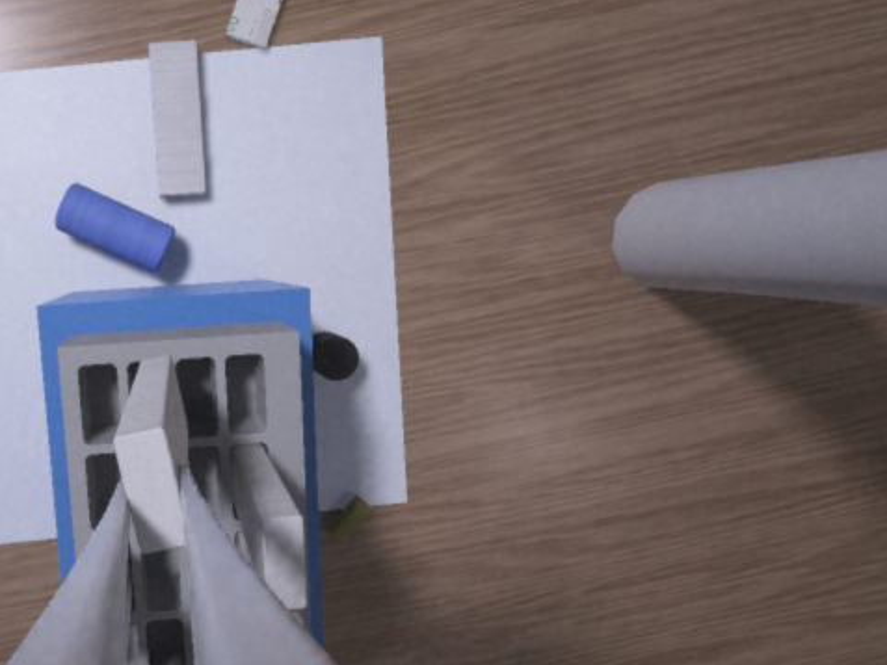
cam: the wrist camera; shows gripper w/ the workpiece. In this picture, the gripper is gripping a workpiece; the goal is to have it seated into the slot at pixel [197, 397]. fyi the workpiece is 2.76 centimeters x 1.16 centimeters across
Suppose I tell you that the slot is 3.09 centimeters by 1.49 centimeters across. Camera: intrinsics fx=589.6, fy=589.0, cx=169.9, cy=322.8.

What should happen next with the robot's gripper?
Tilt the workpiece's tail end 2° right, pivoting on its leading end. Roll it 9° clockwise, as seen from its tail end. Move the workpiece 12.7 mm right and 3.4 mm down in the image. Then slide it straight in.
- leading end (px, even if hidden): (164, 394)
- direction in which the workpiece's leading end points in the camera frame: [0.02, -0.13, 0.99]
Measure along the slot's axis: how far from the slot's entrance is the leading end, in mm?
Can't tell exactly from nearly end-on: roughly 5 to 28 mm. A look from the side would settle it.
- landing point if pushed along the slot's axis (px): (163, 389)
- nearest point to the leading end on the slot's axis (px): (198, 402)
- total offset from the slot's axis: 13.1 mm
